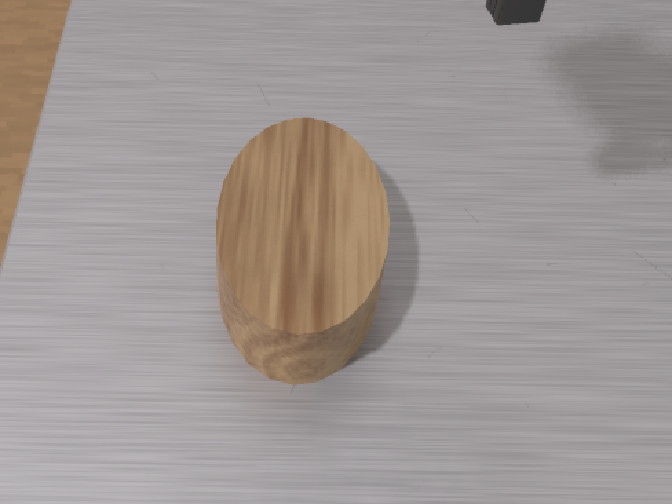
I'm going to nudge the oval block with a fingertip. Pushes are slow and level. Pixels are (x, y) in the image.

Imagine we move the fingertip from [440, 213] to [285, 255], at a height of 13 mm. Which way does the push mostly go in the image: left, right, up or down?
left

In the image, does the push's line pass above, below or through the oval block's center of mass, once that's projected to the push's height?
Through it

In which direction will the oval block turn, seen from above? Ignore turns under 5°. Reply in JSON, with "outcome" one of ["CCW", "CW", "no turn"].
{"outcome": "no turn"}
